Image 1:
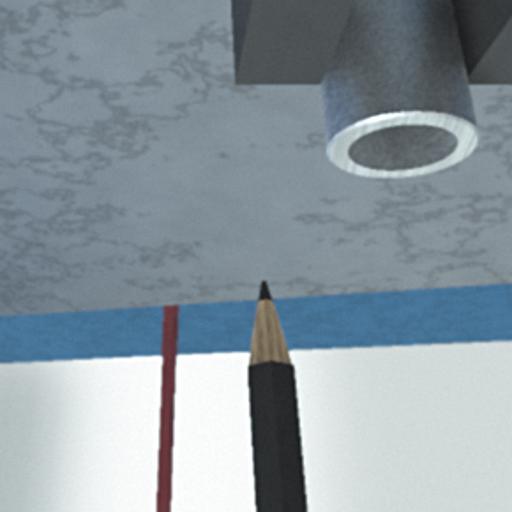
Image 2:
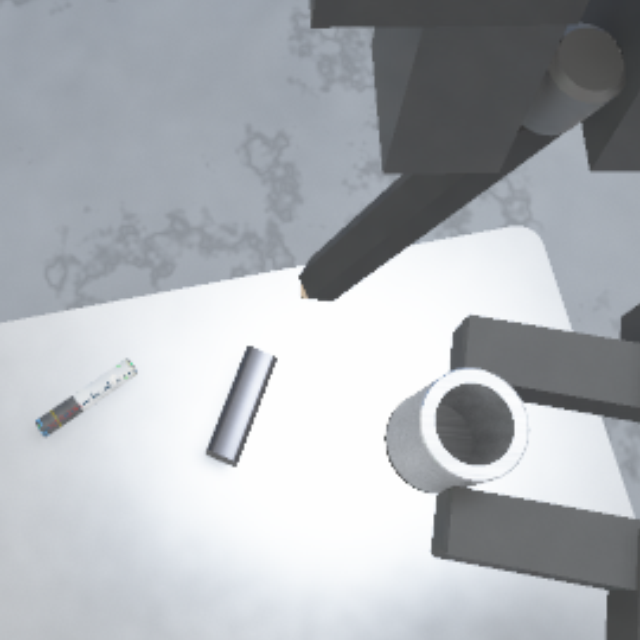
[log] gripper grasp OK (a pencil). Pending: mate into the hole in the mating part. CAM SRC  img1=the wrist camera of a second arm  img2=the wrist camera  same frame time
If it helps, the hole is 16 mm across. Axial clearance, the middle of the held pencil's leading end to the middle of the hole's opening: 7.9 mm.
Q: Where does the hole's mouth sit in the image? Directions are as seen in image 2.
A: (474, 423)
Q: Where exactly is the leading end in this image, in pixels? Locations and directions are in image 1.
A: (263, 281)
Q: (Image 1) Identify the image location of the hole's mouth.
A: (402, 148)
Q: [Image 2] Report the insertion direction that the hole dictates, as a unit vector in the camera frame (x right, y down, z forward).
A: [-0.06, 0.38, 0.92]
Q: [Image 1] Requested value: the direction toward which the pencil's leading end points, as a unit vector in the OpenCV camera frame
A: [0.01, -0.79, 0.62]
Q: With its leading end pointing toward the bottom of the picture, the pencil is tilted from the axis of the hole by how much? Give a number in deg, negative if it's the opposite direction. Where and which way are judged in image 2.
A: -1
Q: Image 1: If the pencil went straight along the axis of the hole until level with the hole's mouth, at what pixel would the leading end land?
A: (261, 239)
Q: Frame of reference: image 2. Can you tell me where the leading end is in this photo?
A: (301, 296)
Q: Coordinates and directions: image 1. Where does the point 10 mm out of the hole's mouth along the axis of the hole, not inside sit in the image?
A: (412, 212)
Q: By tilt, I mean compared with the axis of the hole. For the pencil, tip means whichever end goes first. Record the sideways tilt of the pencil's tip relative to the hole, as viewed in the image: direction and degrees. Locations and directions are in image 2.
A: Left, 6°
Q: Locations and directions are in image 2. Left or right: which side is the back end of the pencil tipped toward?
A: Right
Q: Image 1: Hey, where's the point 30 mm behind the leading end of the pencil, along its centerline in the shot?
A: (277, 460)
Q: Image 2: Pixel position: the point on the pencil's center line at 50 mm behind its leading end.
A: (375, 235)
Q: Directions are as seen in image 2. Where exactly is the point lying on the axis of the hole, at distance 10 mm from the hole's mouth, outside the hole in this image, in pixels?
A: (488, 417)
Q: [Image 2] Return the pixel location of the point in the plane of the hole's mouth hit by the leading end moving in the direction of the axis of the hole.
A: (296, 304)
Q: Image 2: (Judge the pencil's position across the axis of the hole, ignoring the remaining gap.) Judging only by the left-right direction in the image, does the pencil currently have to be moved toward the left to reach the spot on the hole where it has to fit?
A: No
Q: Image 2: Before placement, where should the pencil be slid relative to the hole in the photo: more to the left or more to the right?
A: It should be slid more to the right.
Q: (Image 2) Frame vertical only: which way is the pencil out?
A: Toward the top
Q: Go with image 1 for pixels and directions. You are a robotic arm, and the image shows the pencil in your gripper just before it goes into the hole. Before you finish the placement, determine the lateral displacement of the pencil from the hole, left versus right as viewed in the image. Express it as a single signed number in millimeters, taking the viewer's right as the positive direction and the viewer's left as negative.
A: -24.3 mm
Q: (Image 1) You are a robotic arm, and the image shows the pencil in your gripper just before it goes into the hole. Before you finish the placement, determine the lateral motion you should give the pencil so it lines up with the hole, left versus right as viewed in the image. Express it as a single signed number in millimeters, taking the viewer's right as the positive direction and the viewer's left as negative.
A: +24.3 mm
